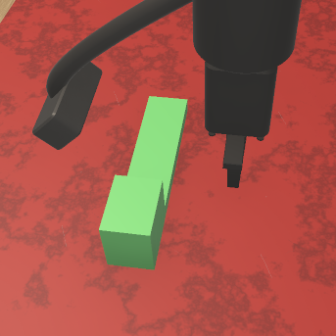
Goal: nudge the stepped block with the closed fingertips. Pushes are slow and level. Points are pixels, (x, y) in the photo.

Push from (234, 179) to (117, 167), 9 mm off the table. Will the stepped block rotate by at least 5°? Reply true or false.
true
